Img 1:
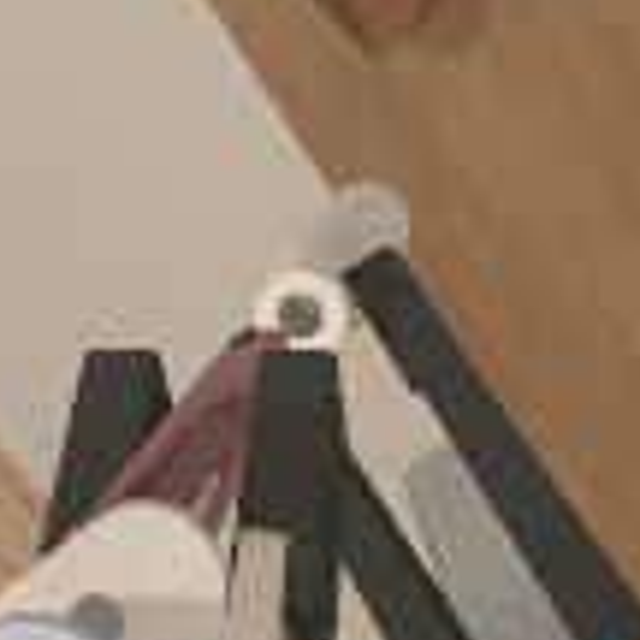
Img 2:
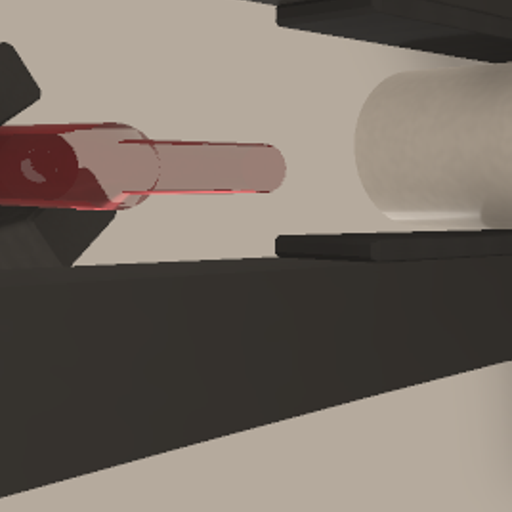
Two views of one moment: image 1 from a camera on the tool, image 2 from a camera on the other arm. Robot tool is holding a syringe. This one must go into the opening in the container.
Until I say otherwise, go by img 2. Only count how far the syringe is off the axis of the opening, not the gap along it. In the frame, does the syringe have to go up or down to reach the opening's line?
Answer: It has to go up in the frame.
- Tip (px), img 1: (271, 346)
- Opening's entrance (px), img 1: (300, 316)
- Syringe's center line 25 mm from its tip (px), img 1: (244, 387)
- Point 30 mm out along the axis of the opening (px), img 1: (271, 356)
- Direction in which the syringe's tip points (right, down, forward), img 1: [-0.03, -0.12, 0.99]
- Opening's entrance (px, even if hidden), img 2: (419, 149)
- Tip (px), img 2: (264, 168)
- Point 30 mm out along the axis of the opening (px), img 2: (200, 154)
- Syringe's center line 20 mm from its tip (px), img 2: (139, 166)
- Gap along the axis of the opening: 20.4 mm
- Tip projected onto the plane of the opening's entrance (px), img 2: (420, 166)
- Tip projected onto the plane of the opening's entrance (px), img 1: (291, 319)

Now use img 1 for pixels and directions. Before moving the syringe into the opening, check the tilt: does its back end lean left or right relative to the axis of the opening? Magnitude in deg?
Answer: 1 degree right
